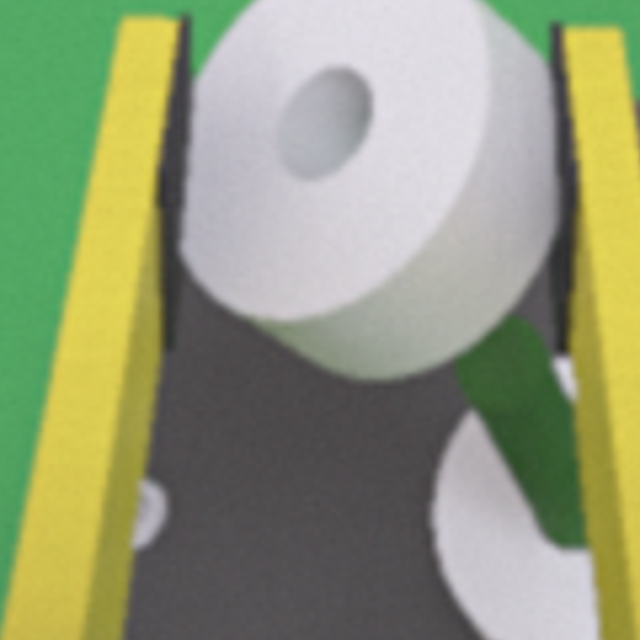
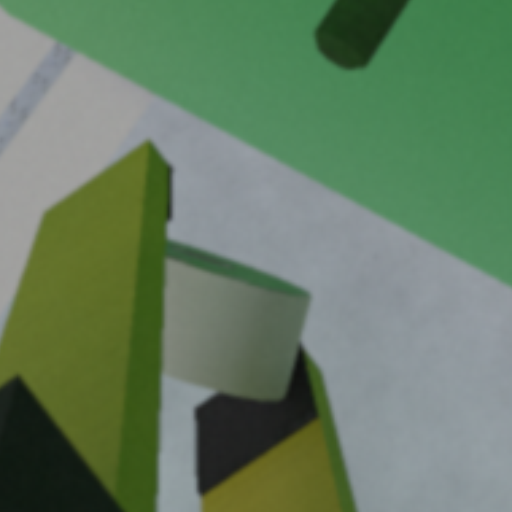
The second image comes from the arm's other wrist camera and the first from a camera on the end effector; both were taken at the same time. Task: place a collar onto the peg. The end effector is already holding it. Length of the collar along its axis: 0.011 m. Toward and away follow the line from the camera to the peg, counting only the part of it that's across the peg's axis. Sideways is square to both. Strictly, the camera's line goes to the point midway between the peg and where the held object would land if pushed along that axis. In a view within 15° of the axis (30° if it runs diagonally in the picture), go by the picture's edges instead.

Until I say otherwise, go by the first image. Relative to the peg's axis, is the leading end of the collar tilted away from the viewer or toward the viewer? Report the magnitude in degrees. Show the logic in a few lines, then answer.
Leading end at (411, 188)
10 mm back along its center line: (330, 127)
If it were straight, that would be at (374, 117)
The difference has a component of 17.3 px away from the viewer
At about 13.26 px/mm, that's 17.3 / 13.26 = 1.3 mm
Its back end leans asin(1.3 / 10) = 7° that way, so its leading end points toward the viewer
So: Toward, 7°

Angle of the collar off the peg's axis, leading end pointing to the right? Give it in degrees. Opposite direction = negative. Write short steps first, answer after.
Leading end at (411, 188)
10 mm back along its center line: (330, 127)
If it were straight, that would be at (374, 117)
The difference has a component of 43.2 px to the left
At about 15.26 px/mm, that's 43.2 / 15.26 = 2.8 mm
Its back end leans asin(2.8 / 10) = 16° that way, so its leading end points to the right
So: +16
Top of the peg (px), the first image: (496, 354)
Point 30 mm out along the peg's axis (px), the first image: (401, 171)
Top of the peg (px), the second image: (334, 58)
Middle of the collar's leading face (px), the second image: (202, 257)
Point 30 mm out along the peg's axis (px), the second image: (189, 277)
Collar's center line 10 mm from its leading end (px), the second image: (174, 348)
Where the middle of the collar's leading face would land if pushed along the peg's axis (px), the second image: (333, 57)
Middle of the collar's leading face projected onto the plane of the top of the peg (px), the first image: (497, 353)
